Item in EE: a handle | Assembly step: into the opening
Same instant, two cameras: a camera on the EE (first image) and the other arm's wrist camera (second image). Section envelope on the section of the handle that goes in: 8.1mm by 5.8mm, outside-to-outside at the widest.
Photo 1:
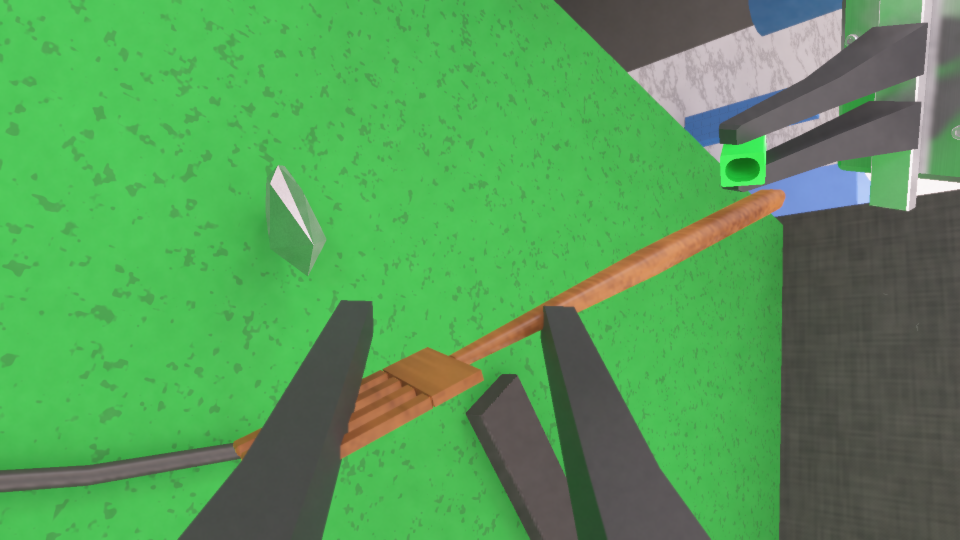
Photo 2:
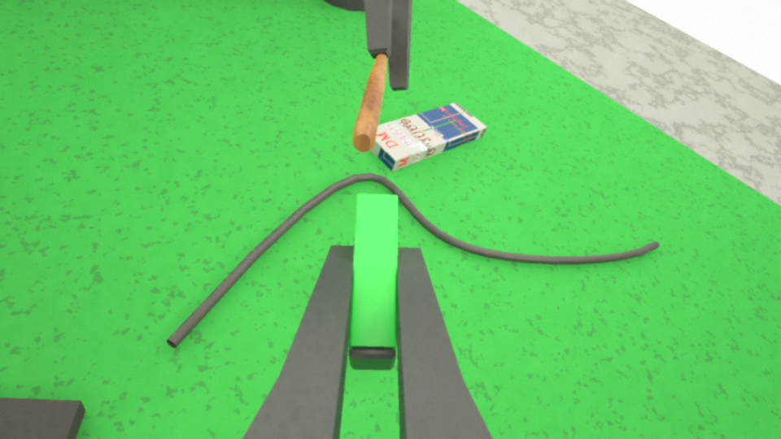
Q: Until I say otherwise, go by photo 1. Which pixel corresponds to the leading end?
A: x=776, y=195

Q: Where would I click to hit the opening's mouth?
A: x=742, y=169

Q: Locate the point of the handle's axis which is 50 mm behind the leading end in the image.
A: x=657, y=257

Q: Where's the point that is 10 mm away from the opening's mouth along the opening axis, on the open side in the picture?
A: x=740, y=180

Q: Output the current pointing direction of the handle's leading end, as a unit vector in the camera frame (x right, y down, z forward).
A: [0.79, -0.34, 0.50]

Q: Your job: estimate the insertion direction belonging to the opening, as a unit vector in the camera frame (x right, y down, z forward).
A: [0.39, -0.44, 0.81]

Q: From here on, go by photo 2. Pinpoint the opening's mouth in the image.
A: x=377, y=207

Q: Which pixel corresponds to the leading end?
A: x=362, y=143

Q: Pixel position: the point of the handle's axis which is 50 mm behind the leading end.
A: x=375, y=85

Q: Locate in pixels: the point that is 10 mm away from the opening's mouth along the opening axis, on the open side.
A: x=378, y=173

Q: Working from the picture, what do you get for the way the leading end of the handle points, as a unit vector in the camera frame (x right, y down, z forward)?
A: [-0.04, 0.52, -0.86]

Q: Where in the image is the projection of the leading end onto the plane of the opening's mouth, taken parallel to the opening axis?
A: x=360, y=186

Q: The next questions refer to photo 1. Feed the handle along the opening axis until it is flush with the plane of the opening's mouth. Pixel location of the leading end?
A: x=776, y=180

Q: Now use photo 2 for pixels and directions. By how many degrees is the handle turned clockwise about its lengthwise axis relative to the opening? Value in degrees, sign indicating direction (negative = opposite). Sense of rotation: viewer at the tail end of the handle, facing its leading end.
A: -6

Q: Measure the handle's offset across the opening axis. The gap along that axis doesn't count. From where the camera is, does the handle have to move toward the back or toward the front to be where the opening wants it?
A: back

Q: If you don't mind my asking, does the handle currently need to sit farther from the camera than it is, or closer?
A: farther

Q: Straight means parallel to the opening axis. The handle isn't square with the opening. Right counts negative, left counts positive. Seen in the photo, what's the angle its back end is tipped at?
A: -3°

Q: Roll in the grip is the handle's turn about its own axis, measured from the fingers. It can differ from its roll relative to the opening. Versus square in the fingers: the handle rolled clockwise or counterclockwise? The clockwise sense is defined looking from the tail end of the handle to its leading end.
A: Counterclockwise

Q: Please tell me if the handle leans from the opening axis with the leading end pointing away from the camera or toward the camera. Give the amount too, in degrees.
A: Toward, 30°

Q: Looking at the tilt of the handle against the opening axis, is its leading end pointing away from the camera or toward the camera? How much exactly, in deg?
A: Toward, 30°

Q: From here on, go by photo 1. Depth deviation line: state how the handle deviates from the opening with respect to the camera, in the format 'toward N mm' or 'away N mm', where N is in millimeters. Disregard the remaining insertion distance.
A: away 3.3 mm
